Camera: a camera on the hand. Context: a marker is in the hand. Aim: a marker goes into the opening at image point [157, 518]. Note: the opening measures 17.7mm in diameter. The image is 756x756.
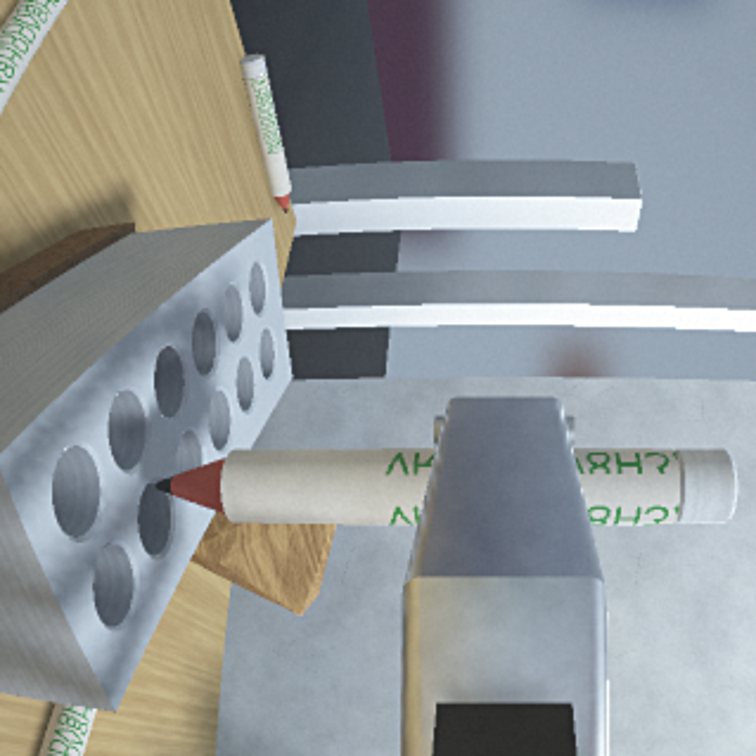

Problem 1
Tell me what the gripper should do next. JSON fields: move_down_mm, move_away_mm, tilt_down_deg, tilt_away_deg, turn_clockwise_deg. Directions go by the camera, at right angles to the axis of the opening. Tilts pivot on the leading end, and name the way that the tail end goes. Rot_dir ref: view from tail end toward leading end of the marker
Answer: {"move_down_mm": 7.5, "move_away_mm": 9.3, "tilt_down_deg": 0, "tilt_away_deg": 0, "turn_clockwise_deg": 0}
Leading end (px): (156, 485)
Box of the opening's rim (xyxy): [139, 481, 174, 556]
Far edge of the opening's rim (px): (174, 518)
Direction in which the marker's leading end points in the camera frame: [-1.00, 0.00, 0.00]
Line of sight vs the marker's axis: 62°
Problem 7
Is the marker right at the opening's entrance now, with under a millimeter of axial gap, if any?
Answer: No
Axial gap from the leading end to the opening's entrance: 4.7 mm
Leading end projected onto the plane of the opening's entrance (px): (139, 485)
